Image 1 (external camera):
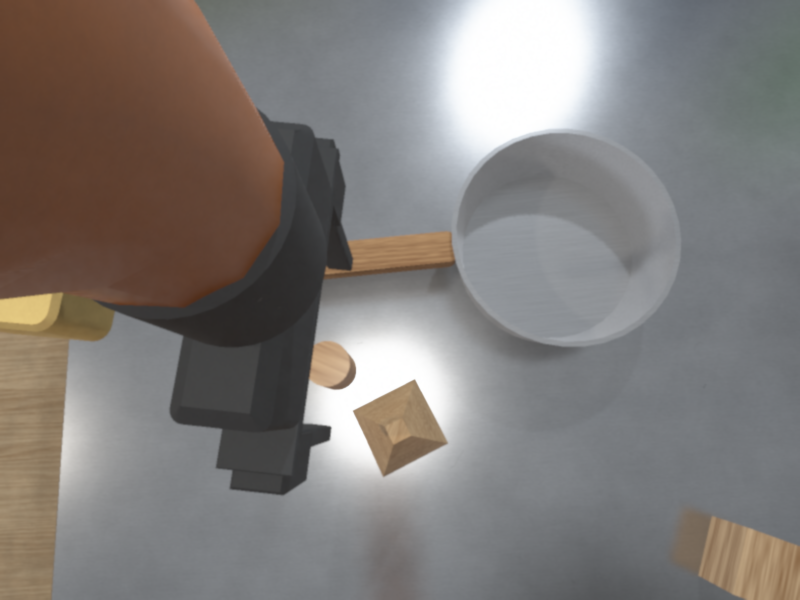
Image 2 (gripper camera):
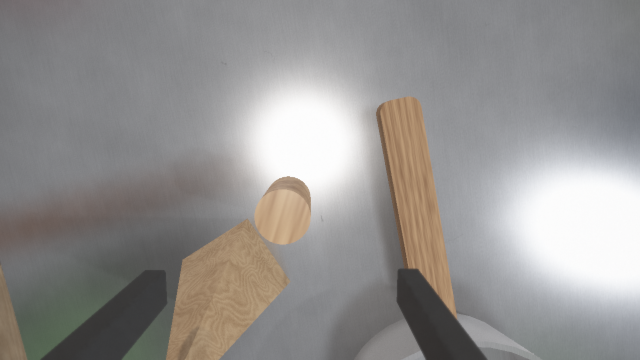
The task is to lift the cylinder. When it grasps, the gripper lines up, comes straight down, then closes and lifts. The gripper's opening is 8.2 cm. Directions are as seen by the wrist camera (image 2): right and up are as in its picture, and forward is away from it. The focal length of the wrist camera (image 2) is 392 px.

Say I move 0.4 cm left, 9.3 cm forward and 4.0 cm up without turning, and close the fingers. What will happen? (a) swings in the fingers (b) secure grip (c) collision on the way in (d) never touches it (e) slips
e

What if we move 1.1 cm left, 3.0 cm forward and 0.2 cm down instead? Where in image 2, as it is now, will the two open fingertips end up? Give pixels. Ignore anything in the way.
(168, 273) and (357, 271)

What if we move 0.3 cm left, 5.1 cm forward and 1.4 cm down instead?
(201, 287) and (369, 286)

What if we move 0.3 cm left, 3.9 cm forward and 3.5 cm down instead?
(193, 340) and (372, 338)

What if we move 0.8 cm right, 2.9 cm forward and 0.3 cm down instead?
(212, 274) and (400, 273)

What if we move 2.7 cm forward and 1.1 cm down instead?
(192, 294) and (384, 293)

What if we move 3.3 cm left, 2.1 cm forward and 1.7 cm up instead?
(108, 230) and (307, 230)

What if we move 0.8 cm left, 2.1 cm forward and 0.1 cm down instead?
(168, 274) and (367, 273)

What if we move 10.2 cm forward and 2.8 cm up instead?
(231, 196) and (364, 196)
